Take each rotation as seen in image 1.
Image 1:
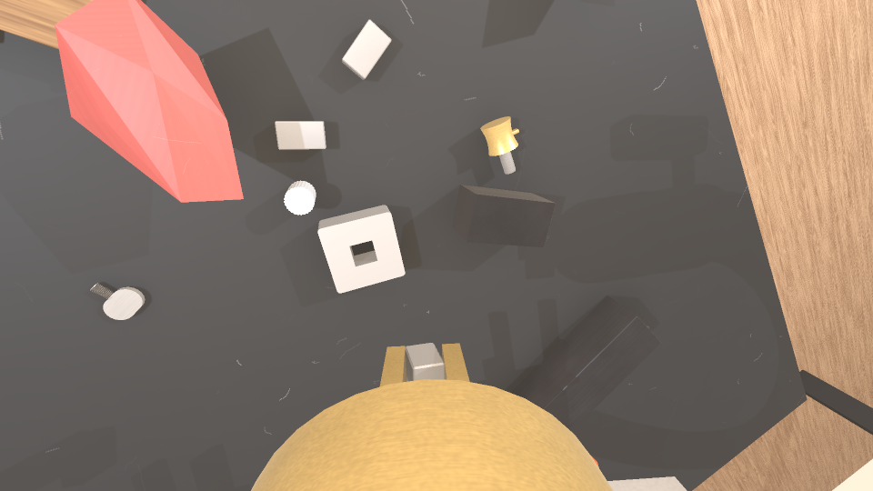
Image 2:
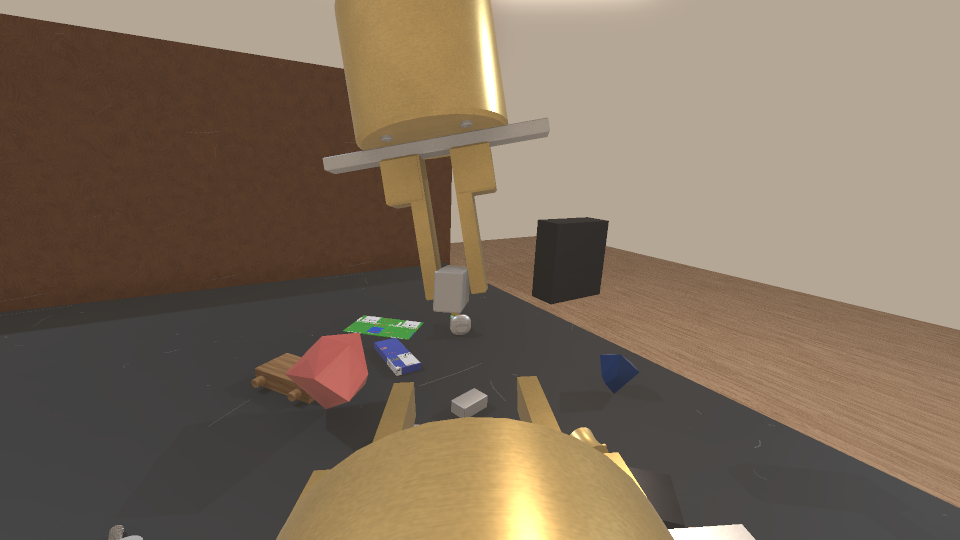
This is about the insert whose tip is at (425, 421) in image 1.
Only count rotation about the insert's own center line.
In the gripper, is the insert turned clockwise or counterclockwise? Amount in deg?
Counterclockwise, 12 degrees

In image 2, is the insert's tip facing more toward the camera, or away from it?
Toward

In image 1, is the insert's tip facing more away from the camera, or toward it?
Away
